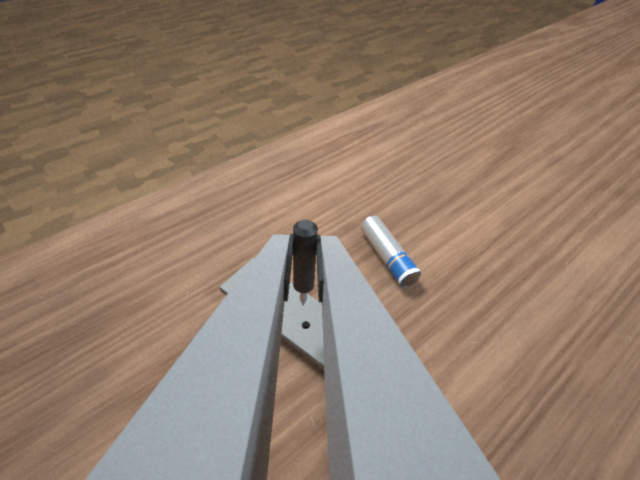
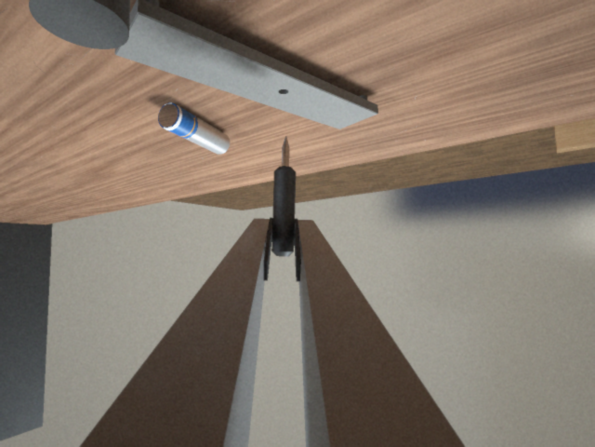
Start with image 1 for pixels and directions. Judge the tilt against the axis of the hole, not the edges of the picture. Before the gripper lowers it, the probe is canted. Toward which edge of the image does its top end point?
Right
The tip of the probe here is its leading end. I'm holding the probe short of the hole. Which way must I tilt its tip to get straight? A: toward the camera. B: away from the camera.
B
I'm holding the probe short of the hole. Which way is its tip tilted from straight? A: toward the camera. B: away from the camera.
A
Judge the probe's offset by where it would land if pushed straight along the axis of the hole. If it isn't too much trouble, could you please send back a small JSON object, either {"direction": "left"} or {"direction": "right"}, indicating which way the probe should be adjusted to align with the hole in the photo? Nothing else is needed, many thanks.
{"direction": "right"}
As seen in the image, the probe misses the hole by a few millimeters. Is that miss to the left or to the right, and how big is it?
To the left, 1 mm
